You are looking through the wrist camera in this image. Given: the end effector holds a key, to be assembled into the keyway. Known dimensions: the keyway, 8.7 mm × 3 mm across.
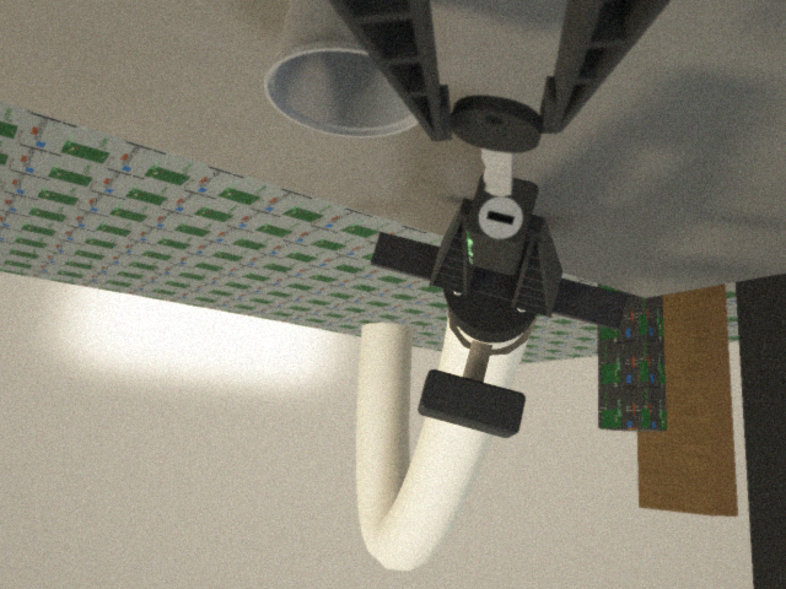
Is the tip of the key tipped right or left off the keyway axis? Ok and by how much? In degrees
right, 2 degrees

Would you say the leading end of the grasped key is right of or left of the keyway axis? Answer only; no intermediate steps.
left

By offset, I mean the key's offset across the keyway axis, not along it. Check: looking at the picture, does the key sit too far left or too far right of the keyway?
Too far left

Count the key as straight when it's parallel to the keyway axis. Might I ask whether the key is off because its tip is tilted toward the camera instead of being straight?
Yes

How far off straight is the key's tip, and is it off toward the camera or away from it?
2°, toward the camera

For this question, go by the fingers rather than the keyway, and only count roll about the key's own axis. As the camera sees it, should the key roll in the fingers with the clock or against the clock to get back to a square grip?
against the clock

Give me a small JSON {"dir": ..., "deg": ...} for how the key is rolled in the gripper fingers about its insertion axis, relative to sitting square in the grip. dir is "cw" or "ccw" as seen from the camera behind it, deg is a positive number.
{"dir": "cw", "deg": 15}

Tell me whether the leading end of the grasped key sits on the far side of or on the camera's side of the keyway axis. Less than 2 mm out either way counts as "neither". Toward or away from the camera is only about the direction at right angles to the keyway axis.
neither
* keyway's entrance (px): (500, 217)
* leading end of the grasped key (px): (497, 191)
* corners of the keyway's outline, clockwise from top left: (488, 210), (514, 216), (512, 225), (486, 218)
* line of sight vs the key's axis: 20 degrees
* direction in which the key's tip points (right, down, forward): [0.15, 0.20, 0.97]
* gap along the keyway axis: 25.2 mm
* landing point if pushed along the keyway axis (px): (495, 216)
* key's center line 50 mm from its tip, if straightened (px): (503, 118)
